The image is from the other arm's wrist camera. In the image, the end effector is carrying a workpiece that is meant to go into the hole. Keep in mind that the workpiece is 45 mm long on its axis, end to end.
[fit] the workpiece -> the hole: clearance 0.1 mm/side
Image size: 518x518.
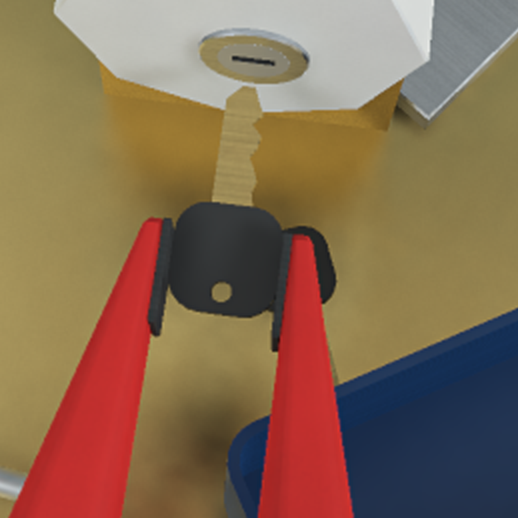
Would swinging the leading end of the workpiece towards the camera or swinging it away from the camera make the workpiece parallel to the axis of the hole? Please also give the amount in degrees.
11 degrees away

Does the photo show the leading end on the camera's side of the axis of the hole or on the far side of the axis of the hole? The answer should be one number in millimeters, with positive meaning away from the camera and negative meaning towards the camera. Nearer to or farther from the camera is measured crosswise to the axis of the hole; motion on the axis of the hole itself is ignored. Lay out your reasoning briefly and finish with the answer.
Leading end at (249, 87), hole at (253, 60)
Gap along the axis ≈ 4.7 mm
Pushed straight in, it lands at (252, 66)
Its miss has a component of 6.1 px away from the camera
Scale that way ≈ 2.19 px/mm
Offset = 6.1 / 2.19 = 2.8 mm
=> 2.8

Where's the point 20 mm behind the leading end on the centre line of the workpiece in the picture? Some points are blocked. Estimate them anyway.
(236, 186)

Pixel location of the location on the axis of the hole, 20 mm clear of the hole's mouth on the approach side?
(240, 153)

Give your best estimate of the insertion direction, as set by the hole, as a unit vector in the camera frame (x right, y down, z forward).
[0.14, -0.91, 0.39]

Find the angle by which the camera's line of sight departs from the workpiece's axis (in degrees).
76

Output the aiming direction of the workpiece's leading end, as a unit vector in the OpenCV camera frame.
[0.14, -0.97, 0.21]

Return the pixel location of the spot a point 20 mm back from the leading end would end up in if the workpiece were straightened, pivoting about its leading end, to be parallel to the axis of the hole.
(236, 181)
